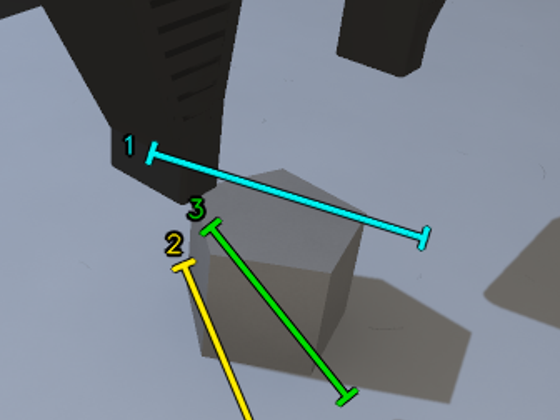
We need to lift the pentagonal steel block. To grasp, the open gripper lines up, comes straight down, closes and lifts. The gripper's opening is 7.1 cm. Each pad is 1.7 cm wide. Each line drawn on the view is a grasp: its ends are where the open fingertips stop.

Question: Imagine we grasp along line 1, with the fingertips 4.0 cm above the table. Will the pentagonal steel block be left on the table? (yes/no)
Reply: yes
